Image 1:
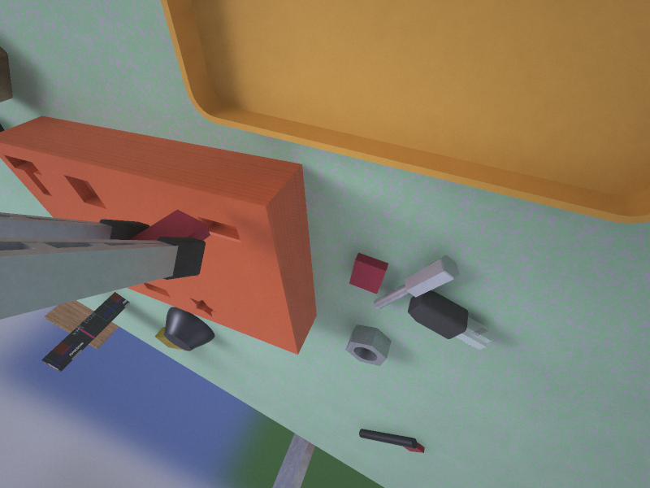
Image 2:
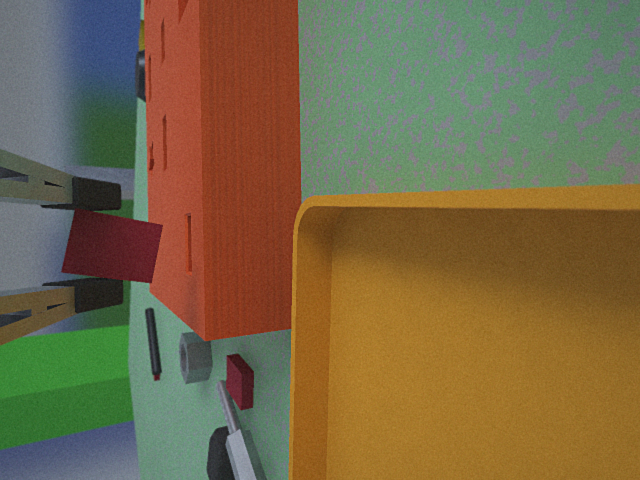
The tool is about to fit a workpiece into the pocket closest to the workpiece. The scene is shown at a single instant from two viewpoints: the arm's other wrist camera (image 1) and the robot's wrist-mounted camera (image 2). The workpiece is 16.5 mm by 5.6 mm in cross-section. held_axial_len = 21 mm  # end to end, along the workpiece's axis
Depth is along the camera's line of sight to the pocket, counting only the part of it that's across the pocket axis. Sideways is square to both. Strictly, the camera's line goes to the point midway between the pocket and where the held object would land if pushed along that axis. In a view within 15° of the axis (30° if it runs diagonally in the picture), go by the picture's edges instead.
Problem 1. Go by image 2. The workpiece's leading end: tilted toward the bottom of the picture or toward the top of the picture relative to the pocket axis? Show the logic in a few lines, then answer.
Leading end at [155, 253]
20 mm back along its center line: [74, 241]
If it were straight, that would be at [73, 256]
The difference has a component of 15.5 px toward the top of the picture
At about 3.87 px/mm, that's 15.5 / 3.87 = 4.0 mm
Its back end leans asin(4.0 / 20) = 12° that way, so its leading end points toward the bottom of the picture
So: down

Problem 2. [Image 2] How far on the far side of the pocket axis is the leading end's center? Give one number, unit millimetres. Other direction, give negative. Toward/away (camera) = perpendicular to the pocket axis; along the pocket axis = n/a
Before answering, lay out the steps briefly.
Image 2: leading end at [155, 253], pocket at [188, 244]
Image 1: leading end at [193, 221], pocket at [219, 229]
Let g be the gap along the axis, d the offset away from image 2's camera, and s the offset downward in image 2
s ≈ 2.7 mm
In image 2 it looks 8.8 mm out along the axis: 0.98 g + 0.2 d = 8.8
In image 1 it looks -8.8 mm across the axis (right is positive): 0.7 d + 0.71 s = -8.8
Solving: g = 12.1 mm, d = -15.3 mm
So: -15.3

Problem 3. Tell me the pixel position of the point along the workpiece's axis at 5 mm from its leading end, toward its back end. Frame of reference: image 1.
[183, 229]

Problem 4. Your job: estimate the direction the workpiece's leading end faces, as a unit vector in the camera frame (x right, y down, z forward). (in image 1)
[0.55, -0.60, 0.58]

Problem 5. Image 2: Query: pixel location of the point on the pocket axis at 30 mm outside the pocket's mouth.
[83, 246]

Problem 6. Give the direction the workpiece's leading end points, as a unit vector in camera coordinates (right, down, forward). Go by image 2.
[0.85, 0.18, 0.49]

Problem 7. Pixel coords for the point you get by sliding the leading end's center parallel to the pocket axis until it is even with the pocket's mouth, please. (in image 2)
[199, 252]

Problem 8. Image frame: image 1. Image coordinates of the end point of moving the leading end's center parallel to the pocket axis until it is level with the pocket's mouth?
[213, 203]

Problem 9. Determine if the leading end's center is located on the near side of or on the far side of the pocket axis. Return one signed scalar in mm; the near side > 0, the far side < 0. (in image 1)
12.4

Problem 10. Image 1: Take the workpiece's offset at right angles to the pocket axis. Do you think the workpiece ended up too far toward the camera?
Yes
